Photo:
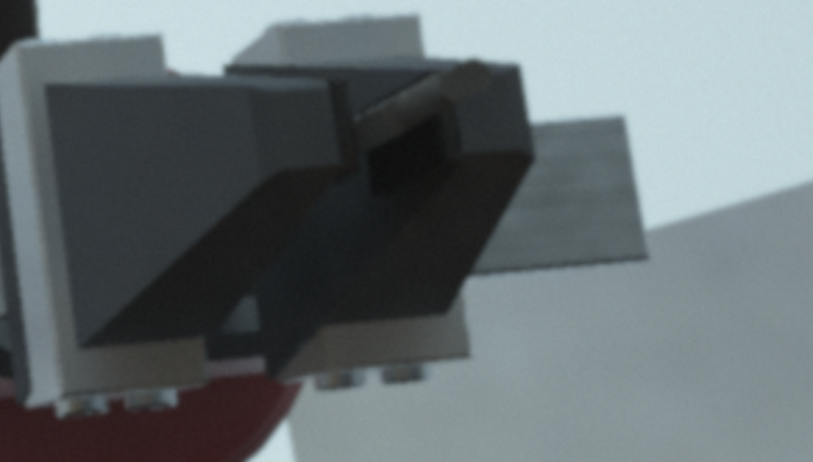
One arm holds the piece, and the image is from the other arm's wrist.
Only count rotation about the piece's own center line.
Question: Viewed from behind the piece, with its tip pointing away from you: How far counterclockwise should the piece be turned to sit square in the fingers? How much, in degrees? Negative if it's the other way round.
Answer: 24

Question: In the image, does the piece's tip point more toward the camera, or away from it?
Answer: toward
